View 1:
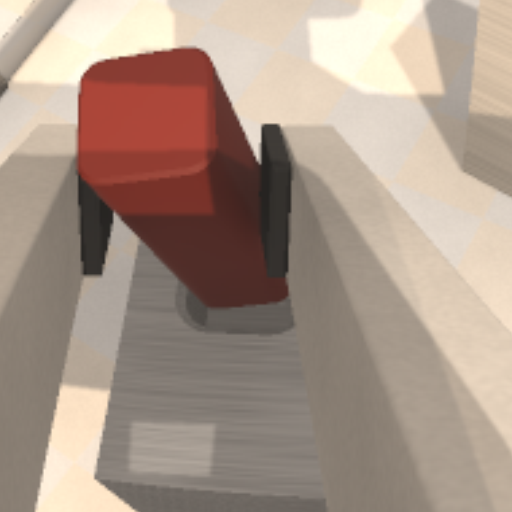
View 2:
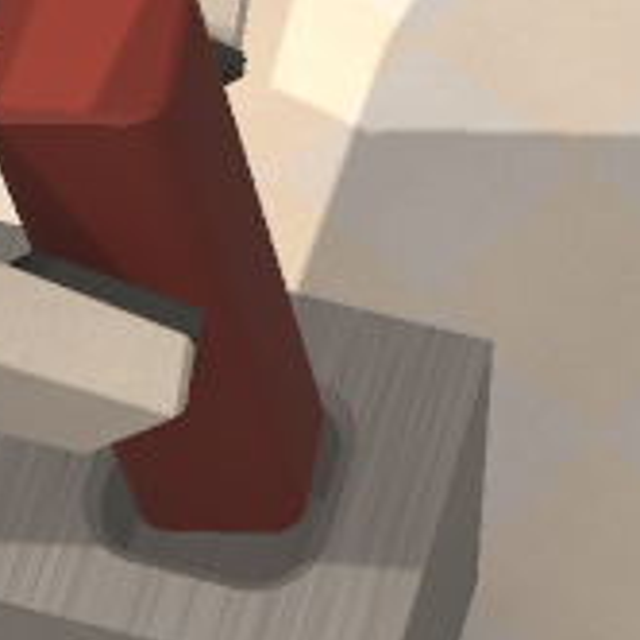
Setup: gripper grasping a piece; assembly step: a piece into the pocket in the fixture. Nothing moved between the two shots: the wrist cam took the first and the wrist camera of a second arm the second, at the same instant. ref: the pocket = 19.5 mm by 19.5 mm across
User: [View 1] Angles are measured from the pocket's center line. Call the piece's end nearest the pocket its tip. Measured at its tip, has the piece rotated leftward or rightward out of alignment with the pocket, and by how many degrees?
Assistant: Rightward, 6°

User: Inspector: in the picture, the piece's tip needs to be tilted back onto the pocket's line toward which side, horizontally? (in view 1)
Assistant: Left

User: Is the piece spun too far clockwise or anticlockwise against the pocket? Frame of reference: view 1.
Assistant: anticlockwise

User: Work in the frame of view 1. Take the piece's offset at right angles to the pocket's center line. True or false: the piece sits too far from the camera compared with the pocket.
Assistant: True

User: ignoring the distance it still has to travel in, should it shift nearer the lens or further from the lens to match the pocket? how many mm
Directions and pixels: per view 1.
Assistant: nearer the lens, 1.1 mm

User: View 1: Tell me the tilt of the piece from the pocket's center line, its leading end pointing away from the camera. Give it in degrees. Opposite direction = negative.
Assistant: 9

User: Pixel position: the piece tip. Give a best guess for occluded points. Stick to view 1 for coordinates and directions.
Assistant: (244,262)

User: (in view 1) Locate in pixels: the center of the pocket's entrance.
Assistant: (245,272)

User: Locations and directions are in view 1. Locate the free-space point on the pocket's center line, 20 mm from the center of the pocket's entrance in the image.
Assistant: (227,213)

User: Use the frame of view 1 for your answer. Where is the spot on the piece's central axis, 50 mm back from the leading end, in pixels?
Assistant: (161,139)

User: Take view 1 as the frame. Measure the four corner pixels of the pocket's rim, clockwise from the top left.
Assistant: (195,221), (306,223), (299,327), (180,322)

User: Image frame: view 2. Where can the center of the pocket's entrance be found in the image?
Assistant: (220,468)

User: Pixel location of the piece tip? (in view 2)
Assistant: (231,461)

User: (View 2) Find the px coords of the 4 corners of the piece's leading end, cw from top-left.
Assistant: (167,392), (322,396), (297,533), (139,527)

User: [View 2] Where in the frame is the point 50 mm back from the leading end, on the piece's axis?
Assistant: (103,99)

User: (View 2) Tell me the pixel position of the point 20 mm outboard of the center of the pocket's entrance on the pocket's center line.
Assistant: (211,353)

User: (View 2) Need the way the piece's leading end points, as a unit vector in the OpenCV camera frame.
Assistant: [0.16, 0.48, 0.86]

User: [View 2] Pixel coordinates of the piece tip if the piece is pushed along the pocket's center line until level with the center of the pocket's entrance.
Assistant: (232,471)

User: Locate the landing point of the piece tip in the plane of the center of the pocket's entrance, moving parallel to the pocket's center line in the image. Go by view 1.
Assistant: (245,266)

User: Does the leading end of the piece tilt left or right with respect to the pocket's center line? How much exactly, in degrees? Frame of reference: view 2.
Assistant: Right, 9°

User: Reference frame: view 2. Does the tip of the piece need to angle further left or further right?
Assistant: Further left
